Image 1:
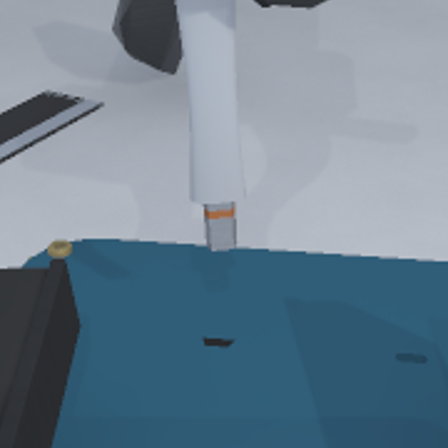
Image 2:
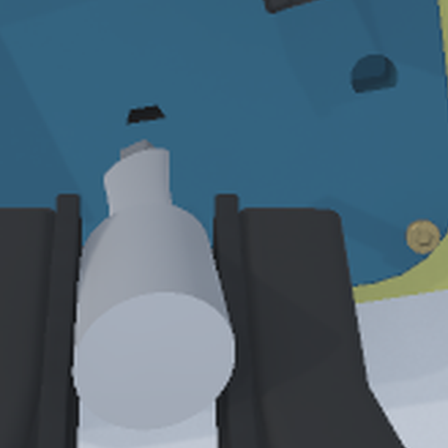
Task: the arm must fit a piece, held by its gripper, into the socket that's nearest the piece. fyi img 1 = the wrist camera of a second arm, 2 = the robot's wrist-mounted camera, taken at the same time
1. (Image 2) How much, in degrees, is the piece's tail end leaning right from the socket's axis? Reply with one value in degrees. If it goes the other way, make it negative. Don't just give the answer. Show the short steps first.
Leading end at [134, 149]
50 mm back along its center line: [150, 320]
If it were straight, that would be at [132, 324]
The difference has a component of 18.1 px right
At about 14.26 px/mm, that's 18.1 / 14.26 = 1.3 mm
Its tail end leans asin(1.3 / 50) = 1° that way, so its leading end points left
Answer: +1

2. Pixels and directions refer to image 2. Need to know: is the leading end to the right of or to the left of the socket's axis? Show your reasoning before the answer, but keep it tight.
Leading end at [134, 149], socket at [144, 114]
Gap along the axis ≈ 16.6 mm
Pushed straight in, it lands at [135, 116]
Its miss has a component of 9.5 px left
Scale that way ≈ 8.21 px/mm
Offset = 9.5 / 8.21 = 1.2 mm
Answer: Left

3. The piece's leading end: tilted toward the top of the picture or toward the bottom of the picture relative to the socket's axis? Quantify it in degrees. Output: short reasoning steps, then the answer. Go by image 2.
Leading end at [134, 149]
50 mm back along its center line: [150, 320]
If it were straight, that would be at [132, 324]
The difference has a component of 3.7 px toward the top of the picture
At about 13.43 px/mm, that's 3.7 / 13.43 = 0.3 mm
Its tail end leans asin(0.3 / 50) = 0° that way
Answer: 0°
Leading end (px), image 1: [222, 247]
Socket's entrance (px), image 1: [217, 342]
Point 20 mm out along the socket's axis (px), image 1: [212, 226]
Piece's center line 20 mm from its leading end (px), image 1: [213, 112]
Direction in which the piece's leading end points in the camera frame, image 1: [0.03, 0.87, 0.49]
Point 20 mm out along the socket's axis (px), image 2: [145, 155]
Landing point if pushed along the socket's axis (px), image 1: [225, 343]

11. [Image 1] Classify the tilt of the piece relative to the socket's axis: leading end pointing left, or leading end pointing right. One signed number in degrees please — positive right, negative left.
+1

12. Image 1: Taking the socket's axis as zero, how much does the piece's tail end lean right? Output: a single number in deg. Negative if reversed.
-1
